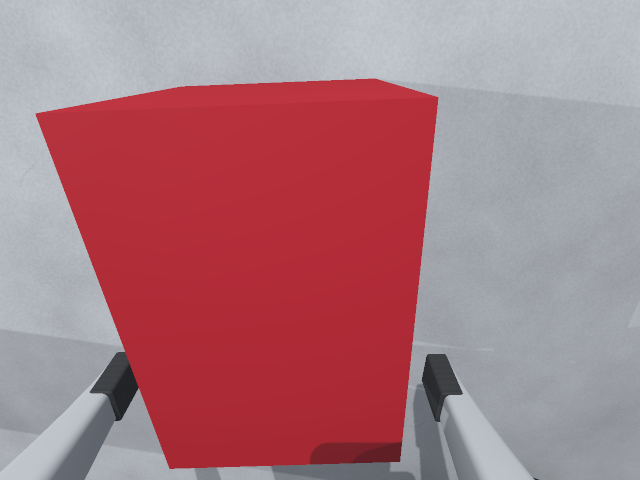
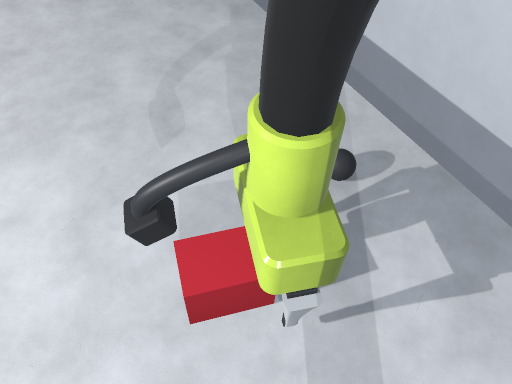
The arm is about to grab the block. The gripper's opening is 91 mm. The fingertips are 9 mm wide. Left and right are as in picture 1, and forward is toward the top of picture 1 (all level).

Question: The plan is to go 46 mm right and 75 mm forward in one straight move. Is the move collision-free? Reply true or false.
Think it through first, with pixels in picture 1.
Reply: Path of the gripper's tip: [282, 366] to [467, 122]
Height above the table: 20 mm to 20 mm
After 43 mm, a finger hits the block at [166, 280].
Answer: false
